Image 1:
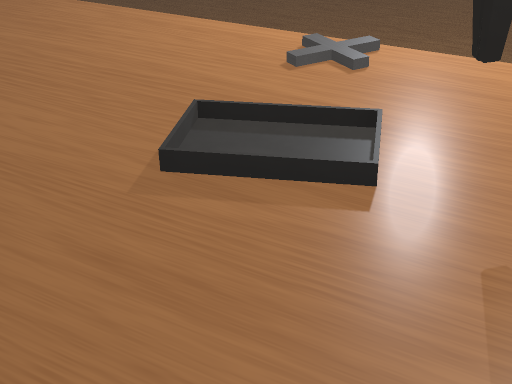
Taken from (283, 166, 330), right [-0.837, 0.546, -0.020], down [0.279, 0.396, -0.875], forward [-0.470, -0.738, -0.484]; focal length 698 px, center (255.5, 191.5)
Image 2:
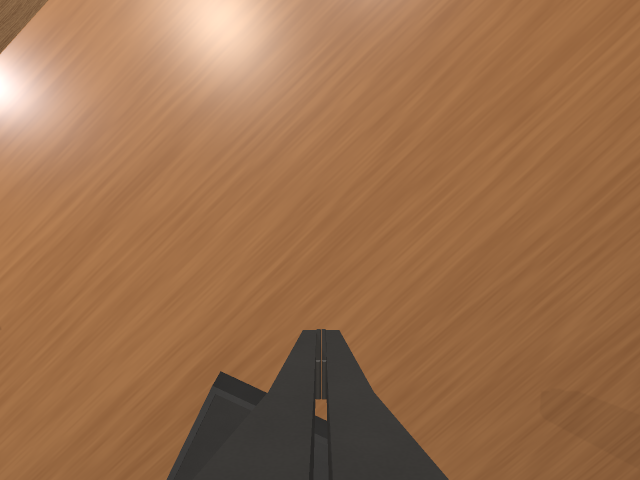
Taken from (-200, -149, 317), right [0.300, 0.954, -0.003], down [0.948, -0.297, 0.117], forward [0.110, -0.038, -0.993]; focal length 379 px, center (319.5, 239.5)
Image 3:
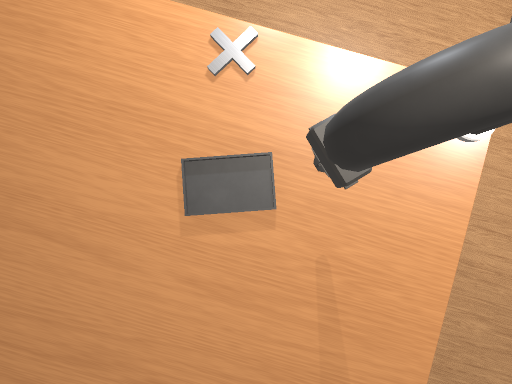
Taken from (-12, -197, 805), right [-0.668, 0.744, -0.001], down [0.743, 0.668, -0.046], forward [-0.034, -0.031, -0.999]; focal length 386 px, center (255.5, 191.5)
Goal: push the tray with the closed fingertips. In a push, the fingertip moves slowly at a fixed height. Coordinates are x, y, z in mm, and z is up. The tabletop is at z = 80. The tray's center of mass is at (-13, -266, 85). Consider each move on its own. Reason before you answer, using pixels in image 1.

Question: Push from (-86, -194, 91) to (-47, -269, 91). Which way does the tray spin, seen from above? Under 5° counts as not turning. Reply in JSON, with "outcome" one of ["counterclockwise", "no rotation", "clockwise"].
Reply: Center of mass: (276, 143)
Path: (403, 145) to (307, 126)
Looking along the push, its line passes 32 mm right of the center of mass.
Pushing on the right turns it counterclockwise.
Answer: {"outcome": "counterclockwise"}

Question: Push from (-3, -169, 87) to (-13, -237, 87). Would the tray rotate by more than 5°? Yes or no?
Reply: Center of mass: (276, 143)
Path: (341, 191) to (297, 153)
Looking along the push, its line passes 4 mm right of the center of mass.
The fingertip meets that side 35° from head-on, so it slides along it, and the force ends up right of the center of mass.
That turns it counterclockwise.
Answer: Yes
